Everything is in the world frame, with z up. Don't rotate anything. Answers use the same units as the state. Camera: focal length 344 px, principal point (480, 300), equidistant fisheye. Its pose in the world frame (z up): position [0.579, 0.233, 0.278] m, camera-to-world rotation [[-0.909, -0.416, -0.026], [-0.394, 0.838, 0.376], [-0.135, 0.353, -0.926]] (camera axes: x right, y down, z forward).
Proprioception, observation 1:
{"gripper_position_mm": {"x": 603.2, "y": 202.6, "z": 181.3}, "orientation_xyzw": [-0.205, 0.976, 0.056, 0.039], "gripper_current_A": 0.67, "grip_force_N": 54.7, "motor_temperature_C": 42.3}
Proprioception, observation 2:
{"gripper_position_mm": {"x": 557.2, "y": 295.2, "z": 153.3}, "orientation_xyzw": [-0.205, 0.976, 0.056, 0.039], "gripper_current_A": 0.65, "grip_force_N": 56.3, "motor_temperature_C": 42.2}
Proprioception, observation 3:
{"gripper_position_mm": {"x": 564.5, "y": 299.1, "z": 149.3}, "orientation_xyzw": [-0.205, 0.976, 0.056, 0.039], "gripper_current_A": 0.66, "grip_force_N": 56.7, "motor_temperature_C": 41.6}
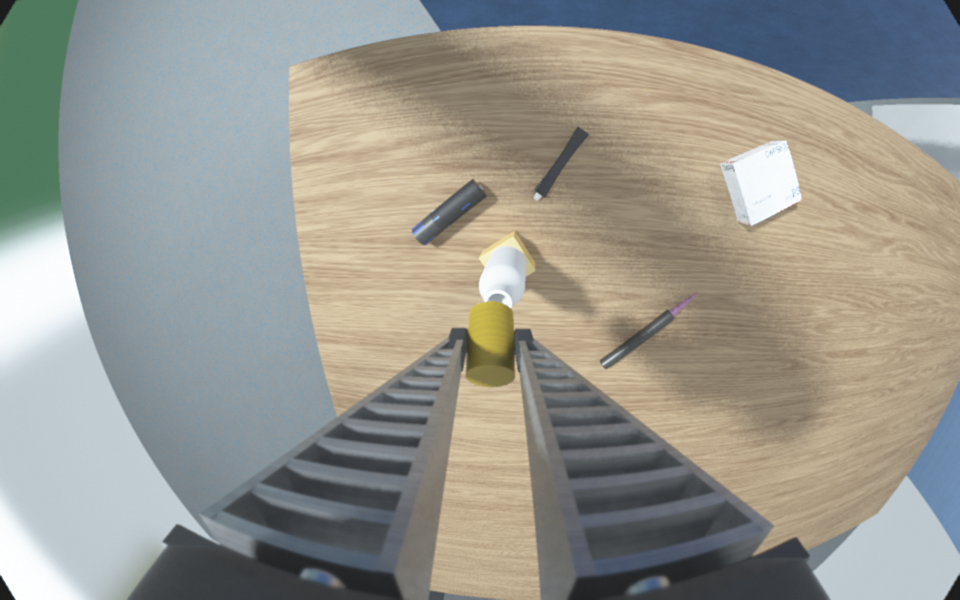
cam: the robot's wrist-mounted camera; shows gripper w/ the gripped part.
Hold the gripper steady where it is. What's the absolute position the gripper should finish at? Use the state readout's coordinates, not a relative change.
{"x": 564.5, "y": 299.1, "z": 149.3}
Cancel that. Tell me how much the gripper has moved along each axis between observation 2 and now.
{"x": 7.3, "y": 3.9, "z": -4.0}
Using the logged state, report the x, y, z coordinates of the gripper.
{"x": 564.5, "y": 299.1, "z": 149.3}
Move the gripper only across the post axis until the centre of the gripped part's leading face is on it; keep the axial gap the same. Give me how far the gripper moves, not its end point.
{"x": -3.2, "y": 7.0, "z": 0.0}
